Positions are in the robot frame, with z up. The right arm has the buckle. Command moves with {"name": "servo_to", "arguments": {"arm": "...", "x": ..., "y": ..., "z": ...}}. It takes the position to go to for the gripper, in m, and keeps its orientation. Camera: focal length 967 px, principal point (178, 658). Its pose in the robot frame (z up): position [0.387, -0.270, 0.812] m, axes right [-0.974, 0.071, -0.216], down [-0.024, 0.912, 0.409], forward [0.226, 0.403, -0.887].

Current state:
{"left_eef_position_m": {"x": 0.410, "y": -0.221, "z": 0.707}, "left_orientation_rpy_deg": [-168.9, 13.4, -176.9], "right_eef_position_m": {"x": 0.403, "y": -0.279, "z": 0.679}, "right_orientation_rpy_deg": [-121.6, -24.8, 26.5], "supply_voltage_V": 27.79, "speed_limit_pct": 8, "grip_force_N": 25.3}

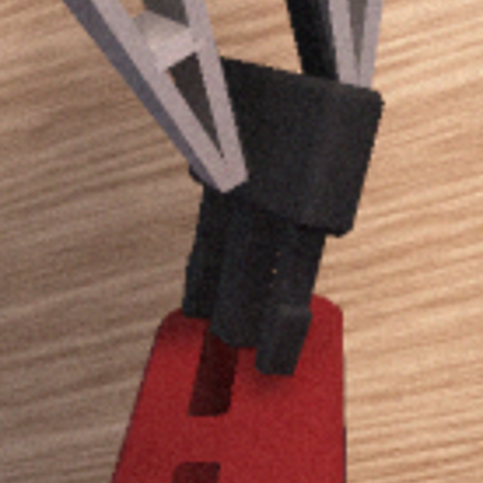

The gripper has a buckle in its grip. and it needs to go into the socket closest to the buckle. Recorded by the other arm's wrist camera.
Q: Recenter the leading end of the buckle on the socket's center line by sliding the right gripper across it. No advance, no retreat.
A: {"name": "servo_to", "arguments": {"arm": "right", "x": 0.405, "y": -0.279, "z": 0.680}}

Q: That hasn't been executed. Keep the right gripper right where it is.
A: {"name": "servo_to", "arguments": {"arm": "right", "x": 0.403, "y": -0.279, "z": 0.679}}
